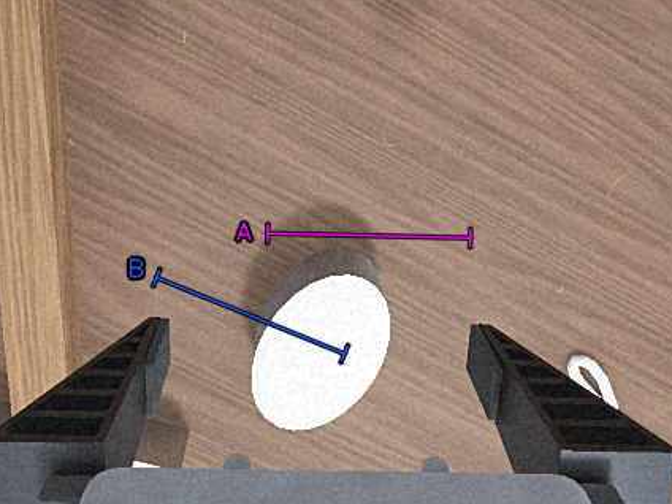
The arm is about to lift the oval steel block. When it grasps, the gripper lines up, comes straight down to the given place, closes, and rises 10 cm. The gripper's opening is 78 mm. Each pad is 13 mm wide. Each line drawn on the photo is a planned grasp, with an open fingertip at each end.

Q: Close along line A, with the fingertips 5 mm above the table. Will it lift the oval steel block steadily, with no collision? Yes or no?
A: No
